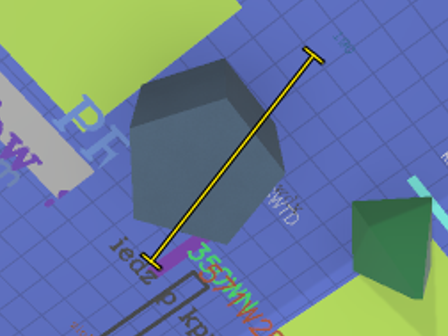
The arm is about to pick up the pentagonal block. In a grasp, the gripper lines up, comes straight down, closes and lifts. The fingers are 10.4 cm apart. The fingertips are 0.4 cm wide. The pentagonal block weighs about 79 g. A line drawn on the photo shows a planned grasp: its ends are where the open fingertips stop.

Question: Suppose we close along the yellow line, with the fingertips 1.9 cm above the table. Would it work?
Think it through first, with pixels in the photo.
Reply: Open fingertips: (151, 261) and (313, 55)
Way in: clear.
The fingers overlap it by 2.5 cm from their tips.
Width at the pads: 4.2 cm
Once gripped, the pads press on it about 20° from head-on.
Weight: about 79 g
Center of mass: (201, 147), 1.3 cm horizontally from the middle of where it's gripped
The pads can hold that.
Answer: Yes.
